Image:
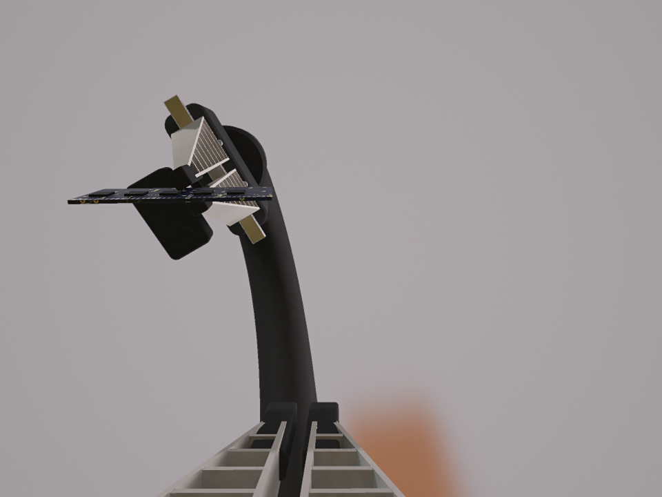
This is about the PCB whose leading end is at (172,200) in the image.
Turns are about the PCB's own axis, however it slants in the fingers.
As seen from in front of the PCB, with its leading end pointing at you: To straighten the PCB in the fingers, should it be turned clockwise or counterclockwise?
counterclockwise
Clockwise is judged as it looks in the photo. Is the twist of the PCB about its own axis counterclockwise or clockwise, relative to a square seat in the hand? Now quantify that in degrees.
clockwise, 29°
